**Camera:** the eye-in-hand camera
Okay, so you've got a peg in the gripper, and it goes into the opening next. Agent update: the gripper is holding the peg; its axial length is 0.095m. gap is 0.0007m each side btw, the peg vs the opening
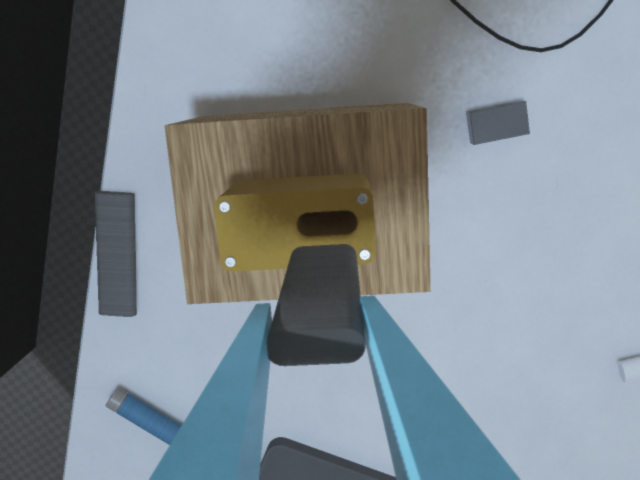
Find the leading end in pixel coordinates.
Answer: [323, 257]

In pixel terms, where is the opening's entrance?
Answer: [326, 223]

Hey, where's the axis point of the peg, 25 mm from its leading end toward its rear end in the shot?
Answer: [321, 274]

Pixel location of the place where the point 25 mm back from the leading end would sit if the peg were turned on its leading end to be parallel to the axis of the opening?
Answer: [321, 274]

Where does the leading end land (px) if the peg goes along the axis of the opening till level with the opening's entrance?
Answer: [325, 235]

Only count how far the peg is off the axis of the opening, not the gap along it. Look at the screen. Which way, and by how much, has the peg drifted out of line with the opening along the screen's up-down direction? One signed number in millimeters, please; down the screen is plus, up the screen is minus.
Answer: +6.2 mm

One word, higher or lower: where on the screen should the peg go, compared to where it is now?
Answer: higher
